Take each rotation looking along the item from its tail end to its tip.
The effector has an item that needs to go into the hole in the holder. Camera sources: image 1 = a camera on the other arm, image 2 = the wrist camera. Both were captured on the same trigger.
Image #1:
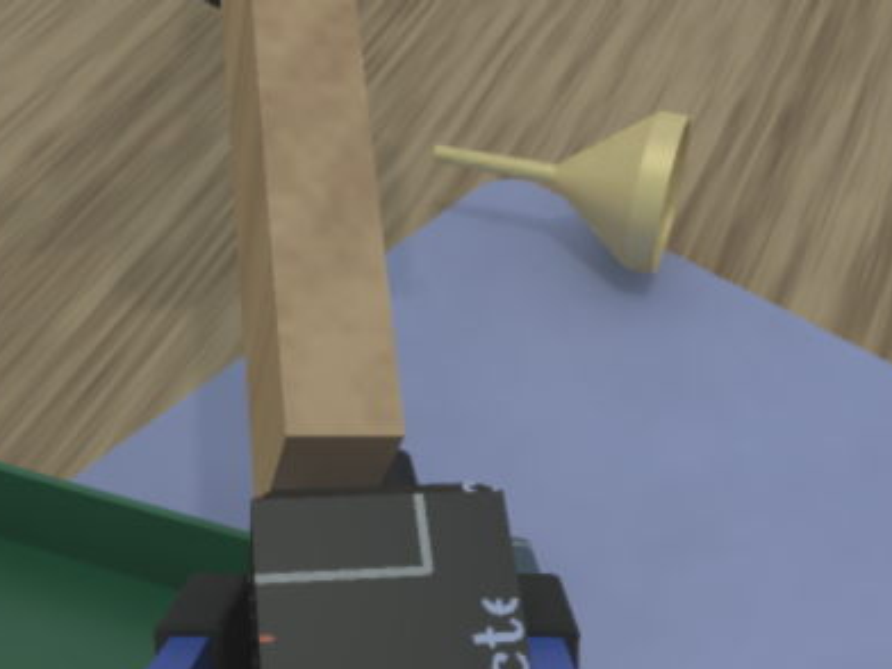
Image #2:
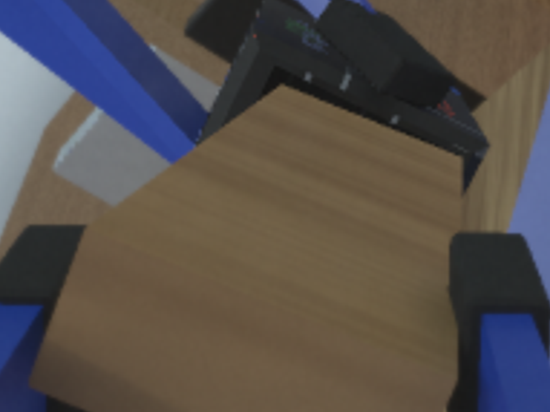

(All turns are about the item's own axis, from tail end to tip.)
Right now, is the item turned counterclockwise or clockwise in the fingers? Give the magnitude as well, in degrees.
21 deg clockwise
